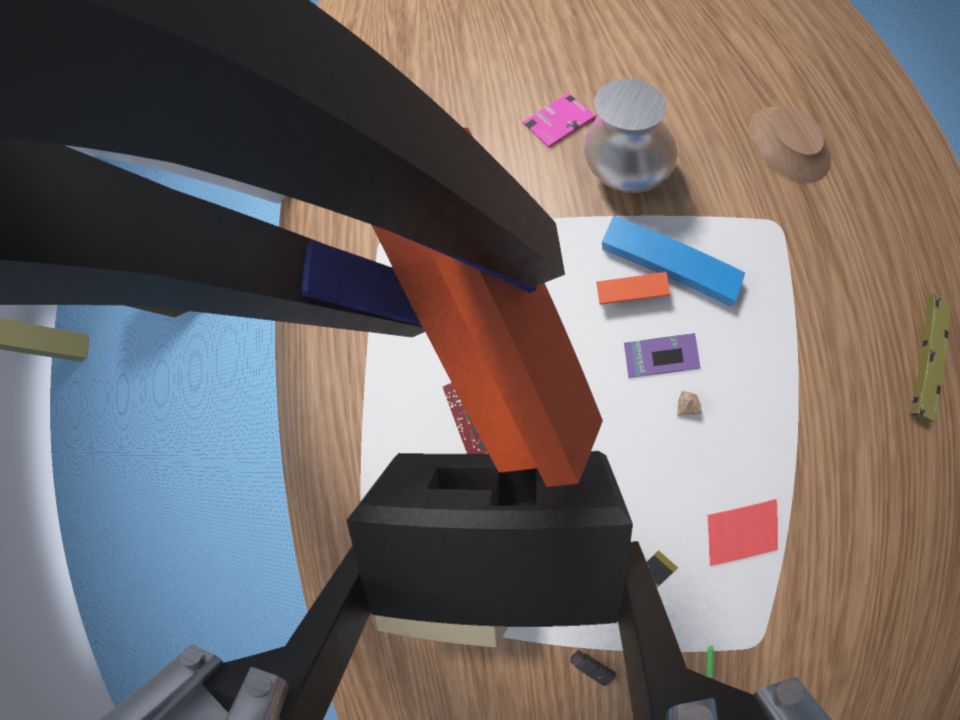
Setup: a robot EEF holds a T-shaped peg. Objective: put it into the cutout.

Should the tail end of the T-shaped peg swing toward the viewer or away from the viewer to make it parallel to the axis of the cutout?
away

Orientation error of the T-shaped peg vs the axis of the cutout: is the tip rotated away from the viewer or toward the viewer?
away
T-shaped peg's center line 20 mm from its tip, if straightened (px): (545, 352)

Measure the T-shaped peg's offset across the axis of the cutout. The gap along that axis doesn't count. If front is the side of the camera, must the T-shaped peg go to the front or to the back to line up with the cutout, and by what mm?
To the back, 3.1 mm.

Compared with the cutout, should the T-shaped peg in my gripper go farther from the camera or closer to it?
It should go farther from the camera.
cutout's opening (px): (483, 478)
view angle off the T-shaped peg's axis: 61 deg
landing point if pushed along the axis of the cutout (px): (546, 483)
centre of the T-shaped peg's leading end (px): (546, 456)
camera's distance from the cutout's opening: 8.5 cm

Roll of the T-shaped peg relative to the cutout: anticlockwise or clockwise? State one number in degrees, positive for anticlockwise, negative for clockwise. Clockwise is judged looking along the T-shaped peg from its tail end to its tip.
-24

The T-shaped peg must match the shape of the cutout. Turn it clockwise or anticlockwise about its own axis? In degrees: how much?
24 deg anticlockwise

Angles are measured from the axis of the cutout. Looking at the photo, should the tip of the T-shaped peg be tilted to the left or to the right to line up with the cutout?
To the left.

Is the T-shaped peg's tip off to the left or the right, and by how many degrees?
The right, 22°
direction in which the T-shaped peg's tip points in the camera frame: [0.43, 0.87, 0.22]
